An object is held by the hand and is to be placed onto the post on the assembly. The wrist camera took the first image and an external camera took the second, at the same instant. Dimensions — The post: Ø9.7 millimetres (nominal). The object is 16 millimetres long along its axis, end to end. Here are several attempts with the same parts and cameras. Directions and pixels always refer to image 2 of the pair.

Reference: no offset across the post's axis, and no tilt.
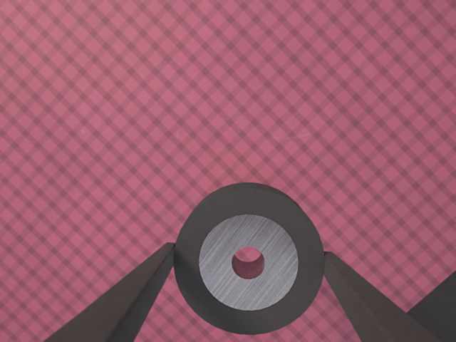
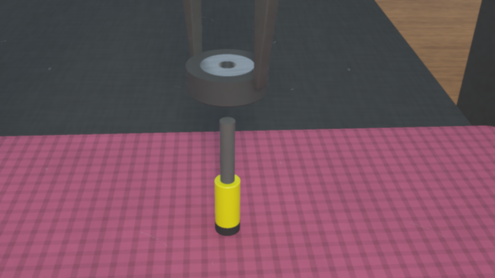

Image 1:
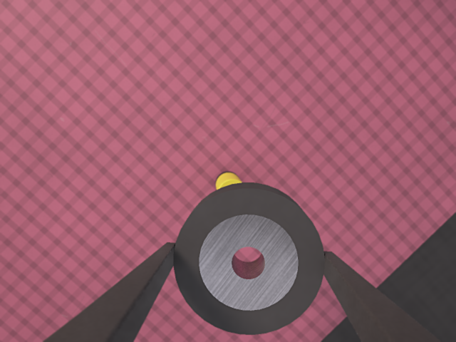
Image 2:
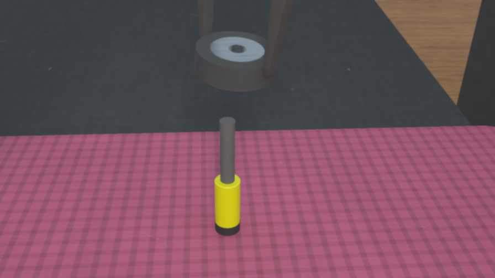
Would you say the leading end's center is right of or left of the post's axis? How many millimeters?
Right, 4.7 mm
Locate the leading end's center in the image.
(235, 72)
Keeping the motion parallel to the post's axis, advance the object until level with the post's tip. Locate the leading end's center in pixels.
(234, 116)
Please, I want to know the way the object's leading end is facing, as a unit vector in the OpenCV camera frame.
[-0.09, 0.81, 0.58]

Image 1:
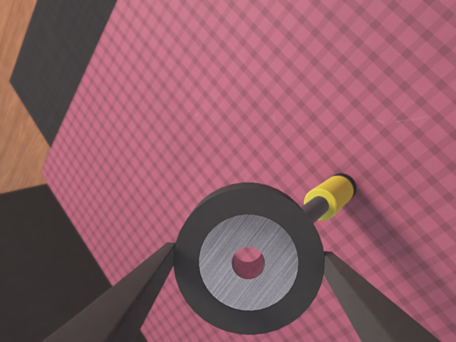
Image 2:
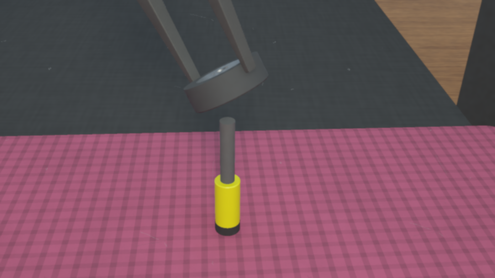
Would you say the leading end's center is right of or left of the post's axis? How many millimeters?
Right, 2.9 mm
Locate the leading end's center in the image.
(232, 93)
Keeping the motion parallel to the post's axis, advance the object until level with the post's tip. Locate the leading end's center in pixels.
(232, 124)
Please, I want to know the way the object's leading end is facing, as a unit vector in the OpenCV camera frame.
[0.44, 0.87, 0.23]

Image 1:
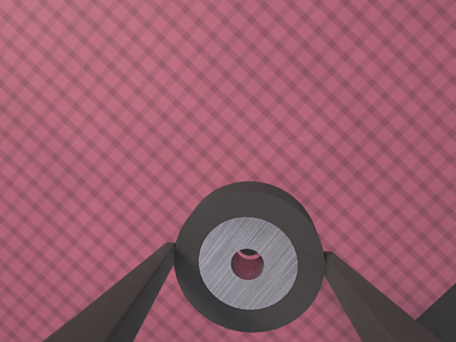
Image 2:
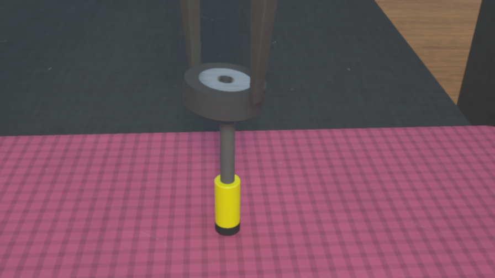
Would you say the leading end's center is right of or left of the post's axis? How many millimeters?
Left, 2.6 mm
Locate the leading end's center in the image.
(223, 102)
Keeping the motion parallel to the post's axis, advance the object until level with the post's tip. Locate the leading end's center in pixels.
(223, 123)
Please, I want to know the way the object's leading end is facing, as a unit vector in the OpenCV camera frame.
[-0.13, 0.86, 0.50]
